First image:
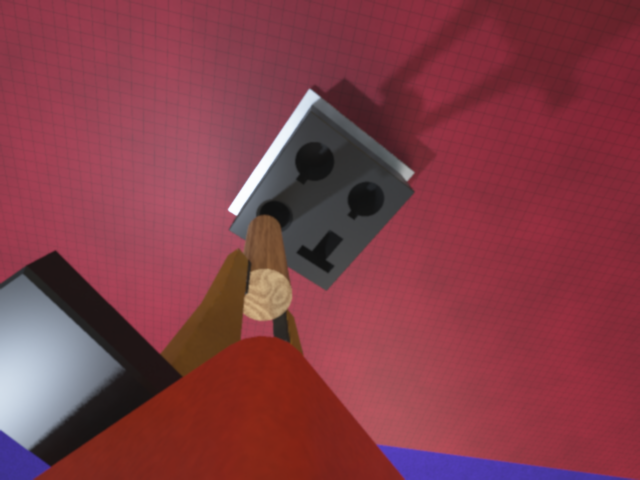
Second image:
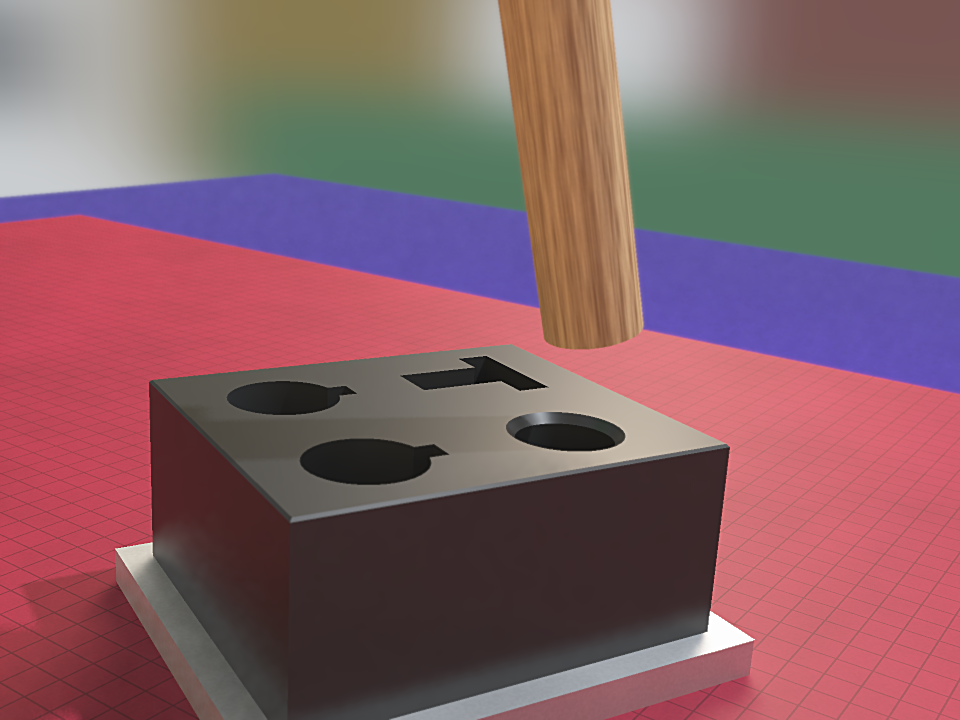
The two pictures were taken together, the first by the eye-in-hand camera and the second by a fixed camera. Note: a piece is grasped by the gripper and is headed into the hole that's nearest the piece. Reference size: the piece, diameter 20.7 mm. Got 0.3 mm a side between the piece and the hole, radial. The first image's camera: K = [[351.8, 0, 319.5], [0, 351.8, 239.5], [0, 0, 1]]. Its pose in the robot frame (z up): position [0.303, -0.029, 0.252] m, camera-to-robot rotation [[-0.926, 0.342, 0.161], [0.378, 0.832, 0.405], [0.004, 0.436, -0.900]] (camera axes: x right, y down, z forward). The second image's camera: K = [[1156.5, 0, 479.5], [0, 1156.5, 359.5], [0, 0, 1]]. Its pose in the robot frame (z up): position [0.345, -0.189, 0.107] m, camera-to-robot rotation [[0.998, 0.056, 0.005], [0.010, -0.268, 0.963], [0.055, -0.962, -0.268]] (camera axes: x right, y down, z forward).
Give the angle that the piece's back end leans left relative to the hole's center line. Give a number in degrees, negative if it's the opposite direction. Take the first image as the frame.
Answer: -5
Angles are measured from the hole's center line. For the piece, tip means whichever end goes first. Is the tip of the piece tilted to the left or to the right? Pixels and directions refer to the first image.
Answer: The tip is tilted to the left.
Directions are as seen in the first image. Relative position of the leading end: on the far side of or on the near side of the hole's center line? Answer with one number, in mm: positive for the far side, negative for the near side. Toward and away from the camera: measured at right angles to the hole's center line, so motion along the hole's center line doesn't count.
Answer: 2.4
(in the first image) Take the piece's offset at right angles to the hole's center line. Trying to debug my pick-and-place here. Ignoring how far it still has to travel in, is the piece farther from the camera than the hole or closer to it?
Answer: Farther
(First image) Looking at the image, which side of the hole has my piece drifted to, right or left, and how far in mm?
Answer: Left, 3.3 mm
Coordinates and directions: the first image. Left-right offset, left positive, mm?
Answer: 3.3 mm
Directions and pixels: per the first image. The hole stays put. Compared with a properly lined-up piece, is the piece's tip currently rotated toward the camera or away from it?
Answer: The tip is rotated 12° away from the camera.
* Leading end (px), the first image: [264, 231]
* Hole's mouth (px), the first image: [274, 216]
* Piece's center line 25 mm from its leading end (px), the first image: [264, 242]
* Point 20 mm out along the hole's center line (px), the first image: [271, 228]
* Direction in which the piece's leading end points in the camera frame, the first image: [-0.15, -0.27, 0.95]
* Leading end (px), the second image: [593, 330]
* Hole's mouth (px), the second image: [565, 430]
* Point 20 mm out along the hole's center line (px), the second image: [572, 339]
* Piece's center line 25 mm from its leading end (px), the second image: [579, 213]
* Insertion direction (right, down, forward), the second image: [-0.06, 0.96, 0.27]
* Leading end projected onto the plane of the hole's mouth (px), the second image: [584, 432]
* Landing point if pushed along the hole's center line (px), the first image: [268, 217]
